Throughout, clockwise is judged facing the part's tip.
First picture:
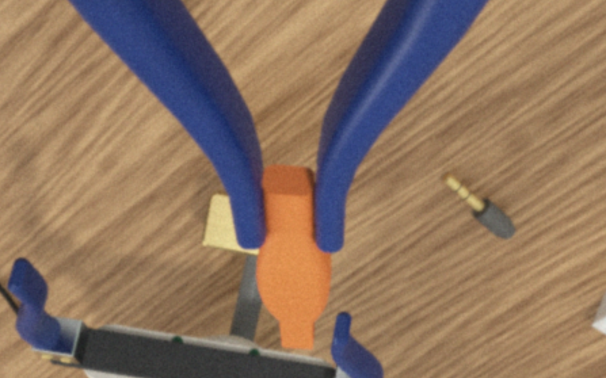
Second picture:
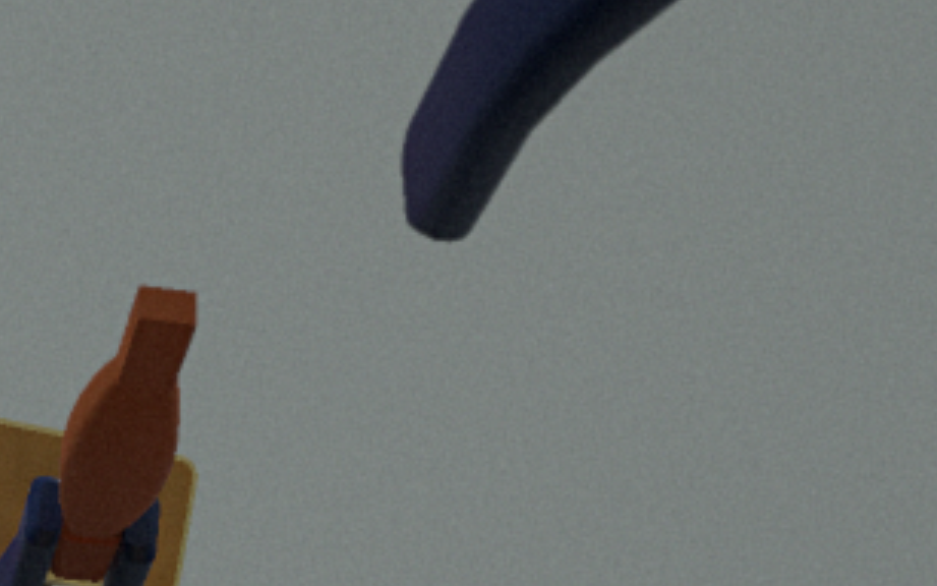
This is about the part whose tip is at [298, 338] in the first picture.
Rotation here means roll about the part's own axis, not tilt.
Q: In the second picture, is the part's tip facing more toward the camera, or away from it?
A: toward
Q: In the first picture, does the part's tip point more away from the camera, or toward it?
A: away
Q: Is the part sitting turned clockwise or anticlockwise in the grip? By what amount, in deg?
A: 3.2° anticlockwise
